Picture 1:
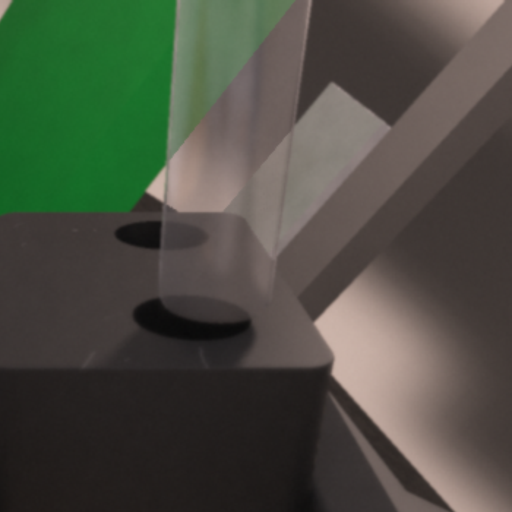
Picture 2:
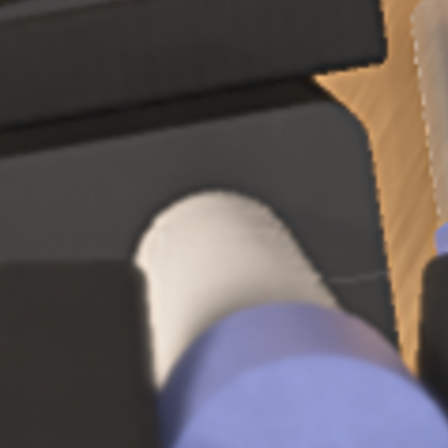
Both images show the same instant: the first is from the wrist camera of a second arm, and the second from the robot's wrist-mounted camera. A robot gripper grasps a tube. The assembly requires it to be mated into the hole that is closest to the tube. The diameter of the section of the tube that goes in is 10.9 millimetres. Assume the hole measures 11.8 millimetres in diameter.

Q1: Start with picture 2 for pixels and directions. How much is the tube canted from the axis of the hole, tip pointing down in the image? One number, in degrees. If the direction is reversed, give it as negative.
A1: 0
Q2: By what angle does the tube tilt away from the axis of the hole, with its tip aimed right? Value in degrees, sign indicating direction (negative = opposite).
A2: -1
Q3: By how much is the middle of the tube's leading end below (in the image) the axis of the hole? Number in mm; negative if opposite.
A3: -2
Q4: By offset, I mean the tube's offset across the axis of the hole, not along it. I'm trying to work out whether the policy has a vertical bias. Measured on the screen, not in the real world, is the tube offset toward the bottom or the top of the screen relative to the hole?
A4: Top
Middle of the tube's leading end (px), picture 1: (213, 302)
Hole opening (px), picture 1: (191, 316)
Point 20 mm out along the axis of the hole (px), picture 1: (210, 104)
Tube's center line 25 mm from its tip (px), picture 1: (241, 24)
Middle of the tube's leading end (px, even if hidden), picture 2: (216, 272)
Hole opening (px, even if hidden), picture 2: (217, 297)
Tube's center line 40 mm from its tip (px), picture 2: (275, 411)
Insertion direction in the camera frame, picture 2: [0.00, -0.25, 0.97]
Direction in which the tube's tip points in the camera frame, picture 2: [-0.01, -0.25, 0.97]
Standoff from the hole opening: 2 mm
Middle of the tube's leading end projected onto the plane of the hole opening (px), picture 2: (215, 268)
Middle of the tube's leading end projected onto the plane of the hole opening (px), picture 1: (211, 317)
